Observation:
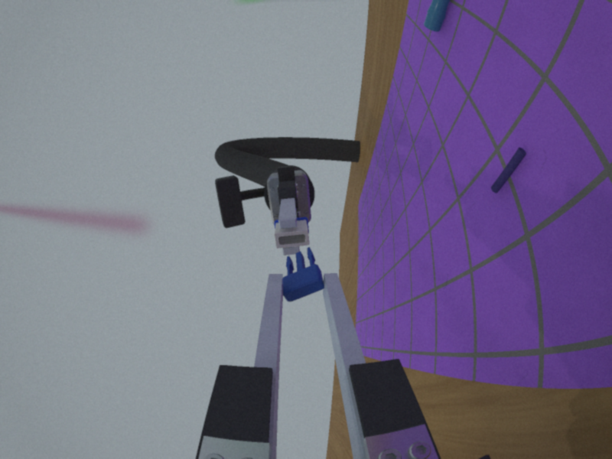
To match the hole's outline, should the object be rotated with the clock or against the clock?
with
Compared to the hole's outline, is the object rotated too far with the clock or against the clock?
against
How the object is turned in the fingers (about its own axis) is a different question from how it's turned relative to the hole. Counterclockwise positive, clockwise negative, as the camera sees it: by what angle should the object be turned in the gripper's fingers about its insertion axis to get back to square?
-25.4°
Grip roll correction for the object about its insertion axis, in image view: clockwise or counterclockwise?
clockwise
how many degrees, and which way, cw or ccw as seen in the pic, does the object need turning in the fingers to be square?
25.4° cw
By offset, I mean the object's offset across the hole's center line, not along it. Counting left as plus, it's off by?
-5.0 mm
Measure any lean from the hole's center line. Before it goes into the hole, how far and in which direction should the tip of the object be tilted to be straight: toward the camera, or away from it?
4.1° away from the camera
